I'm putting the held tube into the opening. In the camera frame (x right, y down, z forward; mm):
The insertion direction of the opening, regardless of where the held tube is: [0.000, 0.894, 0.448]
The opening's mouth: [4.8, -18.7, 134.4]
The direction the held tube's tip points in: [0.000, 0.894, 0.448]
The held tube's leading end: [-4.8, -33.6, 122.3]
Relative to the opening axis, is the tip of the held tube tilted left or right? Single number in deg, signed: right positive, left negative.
0
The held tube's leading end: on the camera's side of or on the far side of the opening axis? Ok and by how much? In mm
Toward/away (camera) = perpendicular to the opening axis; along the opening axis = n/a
4.1 mm to the camera's side
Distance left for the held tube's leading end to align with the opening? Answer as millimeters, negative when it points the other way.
-9.6
